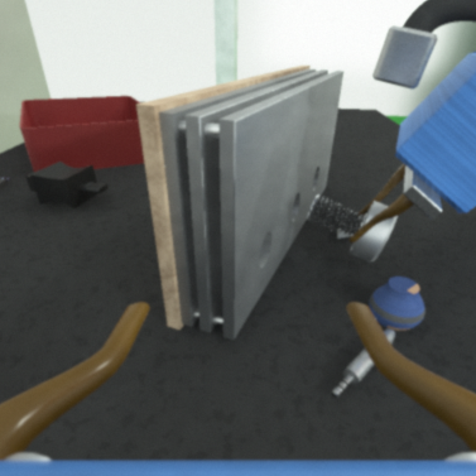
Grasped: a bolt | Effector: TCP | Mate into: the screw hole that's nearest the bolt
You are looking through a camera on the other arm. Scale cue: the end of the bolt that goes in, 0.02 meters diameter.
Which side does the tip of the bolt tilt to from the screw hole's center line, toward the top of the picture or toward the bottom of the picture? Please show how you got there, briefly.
Tip at (312, 207)
50 mm back along its center line: (381, 235)
If it were straight, that would be at (387, 220)
The difference has a component of 16.0 px toward the bottom of the picture
At about 1.55 px/mm, that's 16.0 / 1.55 = 10.3 mm
Its rear end leans asin(10.3 / 50) = 12° that way, so its tip points toward the top of the picture
Answer: Up
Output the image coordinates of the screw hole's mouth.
(296, 207)
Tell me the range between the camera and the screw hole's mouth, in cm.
25.4 cm
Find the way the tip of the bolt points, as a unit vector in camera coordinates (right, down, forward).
[-0.89, -0.42, 0.20]
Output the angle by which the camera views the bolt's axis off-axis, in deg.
84
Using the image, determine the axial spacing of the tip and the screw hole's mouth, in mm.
12.1
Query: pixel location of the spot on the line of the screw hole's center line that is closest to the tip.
(312, 210)
